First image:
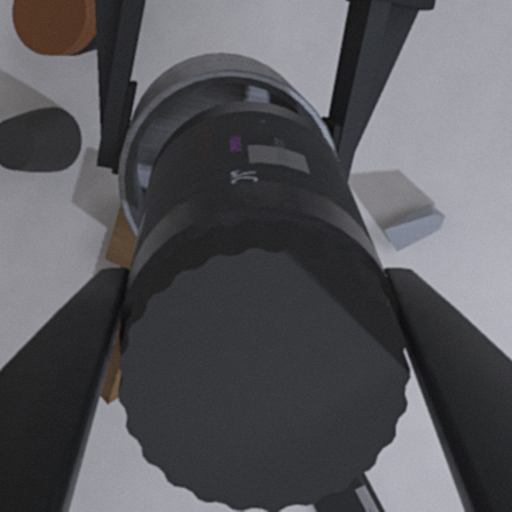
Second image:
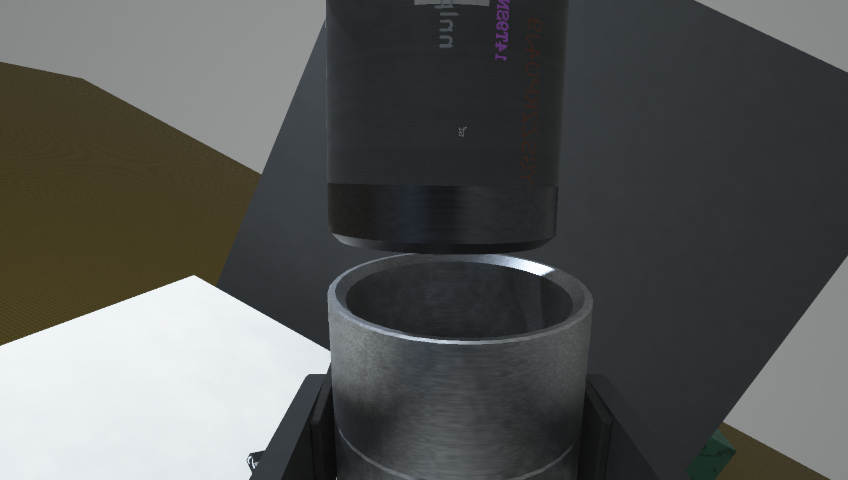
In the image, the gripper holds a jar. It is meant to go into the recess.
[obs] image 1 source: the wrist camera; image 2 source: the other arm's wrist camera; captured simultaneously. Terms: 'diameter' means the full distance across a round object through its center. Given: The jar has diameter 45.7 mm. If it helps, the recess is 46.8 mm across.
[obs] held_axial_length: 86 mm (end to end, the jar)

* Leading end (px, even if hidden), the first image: [246, 193]
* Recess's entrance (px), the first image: [229, 179]
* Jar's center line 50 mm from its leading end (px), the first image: [254, 283]
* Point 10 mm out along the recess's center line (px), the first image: [231, 188]
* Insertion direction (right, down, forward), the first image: [-0.06, -0.13, 0.99]
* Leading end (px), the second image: [440, 238]
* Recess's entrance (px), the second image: [457, 283]
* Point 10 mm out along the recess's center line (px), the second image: [458, 237]
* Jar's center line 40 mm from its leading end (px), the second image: [445, 35]
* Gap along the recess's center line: 9.7 mm
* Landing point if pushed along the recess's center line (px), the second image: [440, 283]
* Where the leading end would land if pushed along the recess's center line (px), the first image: [243, 184]
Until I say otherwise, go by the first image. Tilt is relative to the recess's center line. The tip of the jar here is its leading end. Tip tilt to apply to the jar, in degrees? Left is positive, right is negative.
+2.2°
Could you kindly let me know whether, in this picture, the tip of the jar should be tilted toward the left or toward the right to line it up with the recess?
The tip should be tilted toward the left.
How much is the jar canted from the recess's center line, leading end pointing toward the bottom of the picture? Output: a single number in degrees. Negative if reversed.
-6.1
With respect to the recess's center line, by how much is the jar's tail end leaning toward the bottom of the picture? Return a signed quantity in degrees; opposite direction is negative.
6.1
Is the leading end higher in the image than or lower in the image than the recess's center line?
Lower
